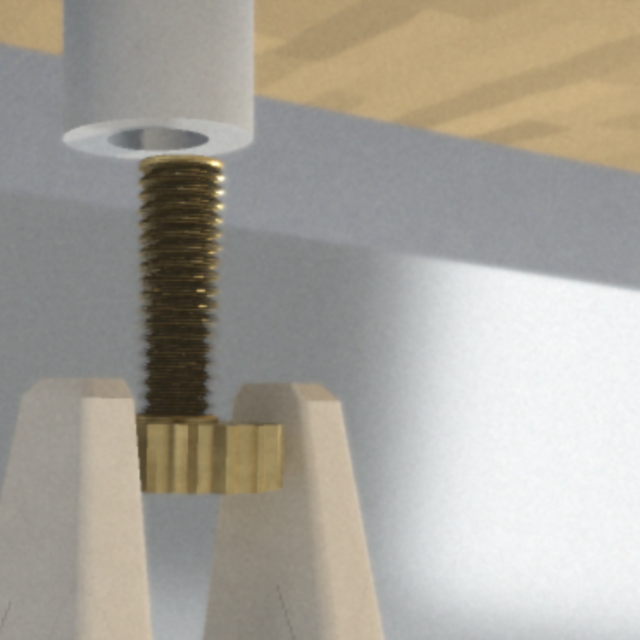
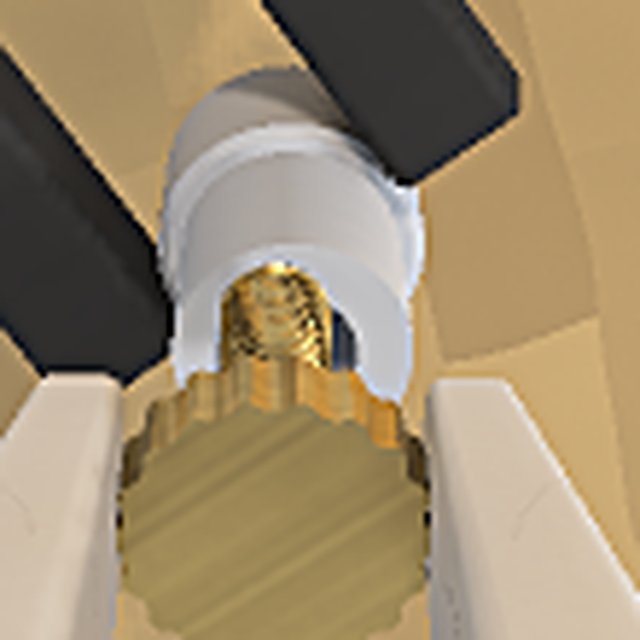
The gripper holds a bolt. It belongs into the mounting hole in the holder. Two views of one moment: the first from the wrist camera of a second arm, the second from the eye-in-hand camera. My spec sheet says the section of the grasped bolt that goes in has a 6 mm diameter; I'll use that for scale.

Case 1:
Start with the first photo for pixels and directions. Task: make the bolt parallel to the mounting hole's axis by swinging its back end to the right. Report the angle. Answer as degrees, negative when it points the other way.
1
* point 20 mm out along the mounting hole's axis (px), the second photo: (297, 555)
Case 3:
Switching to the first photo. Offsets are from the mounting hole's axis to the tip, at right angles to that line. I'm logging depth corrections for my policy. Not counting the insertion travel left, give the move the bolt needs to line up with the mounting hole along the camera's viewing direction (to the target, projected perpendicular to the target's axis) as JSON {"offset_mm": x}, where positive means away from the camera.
{"offset_mm": 4}
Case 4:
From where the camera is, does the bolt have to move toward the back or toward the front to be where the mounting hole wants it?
back
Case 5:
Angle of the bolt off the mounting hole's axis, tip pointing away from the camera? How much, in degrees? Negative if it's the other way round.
-1
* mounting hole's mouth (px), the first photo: (157, 140)
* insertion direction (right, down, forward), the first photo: [0.00, -1.00, 0.03]
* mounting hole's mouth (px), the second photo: (293, 354)
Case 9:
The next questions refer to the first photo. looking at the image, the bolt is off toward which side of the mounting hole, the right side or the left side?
the right side
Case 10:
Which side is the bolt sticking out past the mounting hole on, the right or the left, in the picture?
right
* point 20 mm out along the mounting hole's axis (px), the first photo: (157, 424)
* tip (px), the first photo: (181, 161)
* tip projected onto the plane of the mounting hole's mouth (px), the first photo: (181, 128)
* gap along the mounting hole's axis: 2 mm
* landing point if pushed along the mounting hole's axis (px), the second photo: (275, 292)
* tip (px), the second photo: (275, 310)
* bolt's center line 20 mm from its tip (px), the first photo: (175, 459)
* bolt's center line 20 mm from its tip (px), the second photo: (274, 520)
